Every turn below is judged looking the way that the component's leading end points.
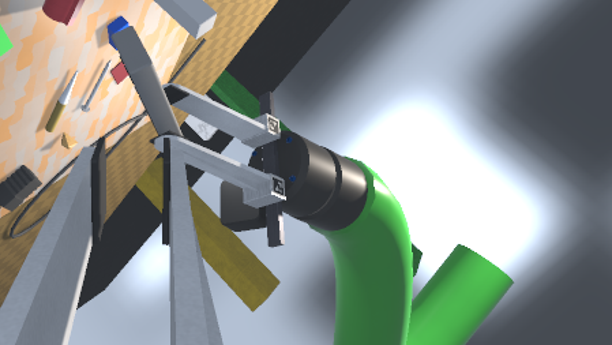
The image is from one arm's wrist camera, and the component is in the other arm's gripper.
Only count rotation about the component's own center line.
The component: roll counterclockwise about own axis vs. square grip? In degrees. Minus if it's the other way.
-26

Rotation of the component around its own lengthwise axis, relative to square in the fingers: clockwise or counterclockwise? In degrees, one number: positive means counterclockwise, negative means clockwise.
-26
